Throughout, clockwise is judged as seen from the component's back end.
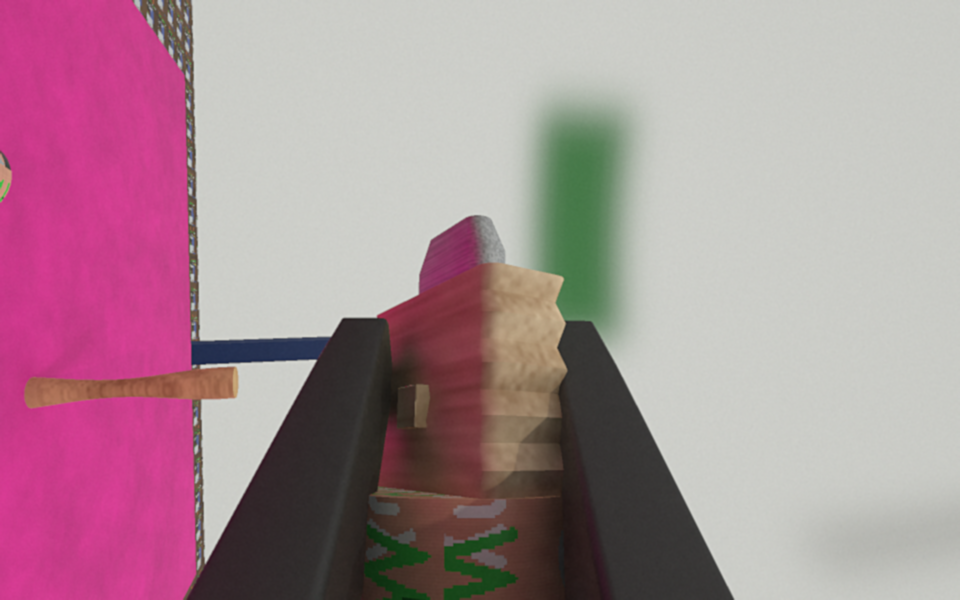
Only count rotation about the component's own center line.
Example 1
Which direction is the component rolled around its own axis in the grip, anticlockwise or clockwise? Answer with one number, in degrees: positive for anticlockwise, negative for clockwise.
-32

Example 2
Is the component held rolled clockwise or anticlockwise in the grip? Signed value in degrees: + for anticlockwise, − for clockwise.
-32
